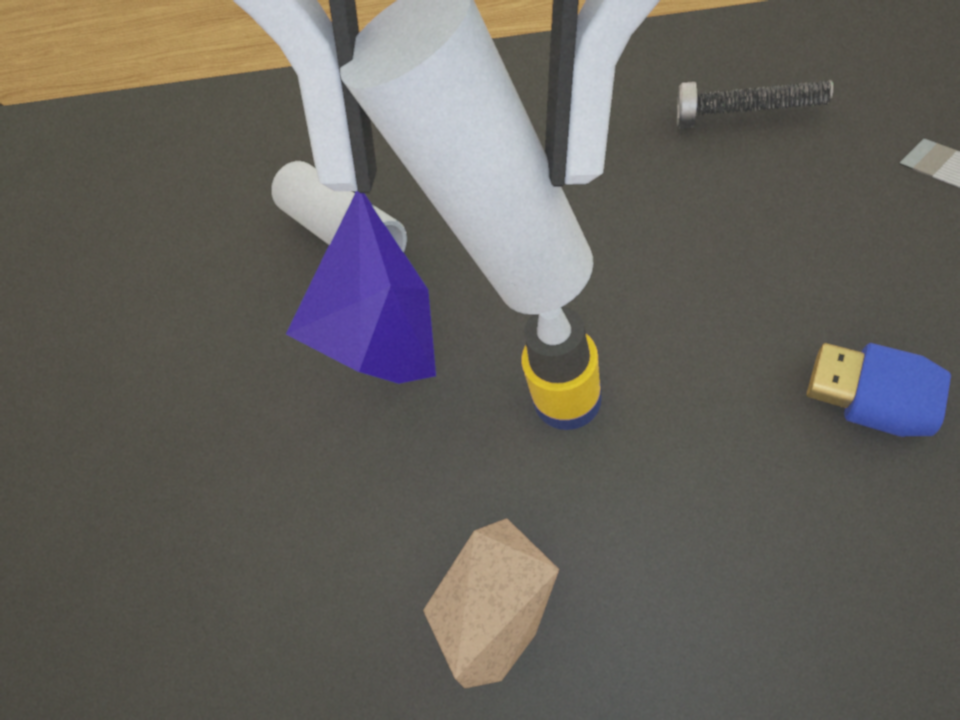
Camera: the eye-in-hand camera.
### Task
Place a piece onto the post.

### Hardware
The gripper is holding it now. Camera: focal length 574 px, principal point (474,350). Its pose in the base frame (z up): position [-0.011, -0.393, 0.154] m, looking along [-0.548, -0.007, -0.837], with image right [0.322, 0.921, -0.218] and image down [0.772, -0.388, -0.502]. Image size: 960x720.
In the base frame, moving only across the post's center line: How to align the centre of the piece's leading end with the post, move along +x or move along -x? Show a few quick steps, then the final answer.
Move right ≈ -0.4 mm, along [0.25, 0.97, 0.00]
Move farther from the camera ≈ -2.4 mm, along [-0.97, 0.25, 0.00]
x: -0.4 × 0.25 + -2.4 × -0.97 = 2.2 mm
So: +x
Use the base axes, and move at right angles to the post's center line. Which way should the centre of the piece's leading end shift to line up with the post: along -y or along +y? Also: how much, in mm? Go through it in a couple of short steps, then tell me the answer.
Move right ≈ -0.4 mm, along [0.25, 0.97, 0.00]
Move farther from the camera ≈ -2.4 mm, along [-0.97, 0.25, 0.00]
y: -0.4 × 0.97 + -2.4 × 0.25 = -1.0 mm
So: -y, 1.0 mm
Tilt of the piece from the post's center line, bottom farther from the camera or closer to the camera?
closer
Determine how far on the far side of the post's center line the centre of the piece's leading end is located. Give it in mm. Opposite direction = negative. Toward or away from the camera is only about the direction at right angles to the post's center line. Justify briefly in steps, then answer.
Bottom at (544,272), post at (550,310)
Gap along the axis ≈ 10.6 mm
Pushed straight on, it lands at (550,301)
Its miss has a component of 8.9 px farther from the camera
Scale that way ≈ 3.62 px/mm
Offset = 8.9 / 3.62 = 2.5 mm
So: 2.5
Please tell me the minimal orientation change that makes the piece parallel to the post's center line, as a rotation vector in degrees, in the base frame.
[-12, 6, 0]
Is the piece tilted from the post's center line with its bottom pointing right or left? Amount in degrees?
right, 13°
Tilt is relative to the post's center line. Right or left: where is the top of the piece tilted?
left
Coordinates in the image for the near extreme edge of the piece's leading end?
(551,311)
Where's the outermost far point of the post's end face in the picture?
(548,302)
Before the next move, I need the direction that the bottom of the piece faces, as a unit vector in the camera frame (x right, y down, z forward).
[0.44, 0.48, 0.76]
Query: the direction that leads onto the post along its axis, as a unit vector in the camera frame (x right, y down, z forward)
[0.22, 0.50, 0.84]
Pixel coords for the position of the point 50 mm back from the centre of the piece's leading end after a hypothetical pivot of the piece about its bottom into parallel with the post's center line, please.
(503,51)
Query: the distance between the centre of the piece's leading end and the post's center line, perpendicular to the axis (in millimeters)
2.5 mm
